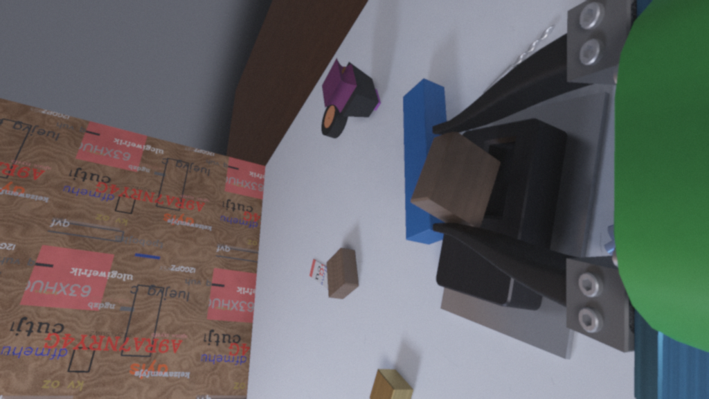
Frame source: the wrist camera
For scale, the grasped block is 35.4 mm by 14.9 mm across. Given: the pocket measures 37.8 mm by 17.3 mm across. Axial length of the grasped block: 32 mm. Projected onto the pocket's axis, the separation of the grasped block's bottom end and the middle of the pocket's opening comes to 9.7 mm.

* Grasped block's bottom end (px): [480, 197]
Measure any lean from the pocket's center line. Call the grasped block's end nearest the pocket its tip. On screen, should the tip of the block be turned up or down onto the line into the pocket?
up
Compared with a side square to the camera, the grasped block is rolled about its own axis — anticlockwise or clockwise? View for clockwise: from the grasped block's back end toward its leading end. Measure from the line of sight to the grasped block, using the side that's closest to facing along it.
Anticlockwise
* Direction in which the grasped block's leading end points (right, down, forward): [0.82, 0.45, 0.36]
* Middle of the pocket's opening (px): [492, 178]
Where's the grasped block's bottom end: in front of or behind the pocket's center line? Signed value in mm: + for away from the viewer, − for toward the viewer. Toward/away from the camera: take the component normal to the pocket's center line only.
-6.4
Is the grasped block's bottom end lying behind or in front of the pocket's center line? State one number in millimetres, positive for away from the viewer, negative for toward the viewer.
-6.4
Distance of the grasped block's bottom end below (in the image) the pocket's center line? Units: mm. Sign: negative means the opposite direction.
10.9
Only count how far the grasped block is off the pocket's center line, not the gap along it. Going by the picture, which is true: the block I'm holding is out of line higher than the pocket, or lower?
lower
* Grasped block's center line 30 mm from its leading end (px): [434, 167]
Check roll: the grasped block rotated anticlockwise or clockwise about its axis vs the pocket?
Anticlockwise
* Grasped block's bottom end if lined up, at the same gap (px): [478, 173]
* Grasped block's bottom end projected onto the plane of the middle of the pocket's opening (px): [494, 201]
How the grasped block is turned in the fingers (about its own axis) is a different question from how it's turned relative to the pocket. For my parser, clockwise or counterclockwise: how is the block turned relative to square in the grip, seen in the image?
counterclockwise
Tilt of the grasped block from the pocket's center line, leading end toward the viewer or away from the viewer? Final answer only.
Toward
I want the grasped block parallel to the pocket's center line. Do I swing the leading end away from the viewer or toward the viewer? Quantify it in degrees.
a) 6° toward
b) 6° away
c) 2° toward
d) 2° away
b
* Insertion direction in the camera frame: [0.87, 0.22, 0.44]
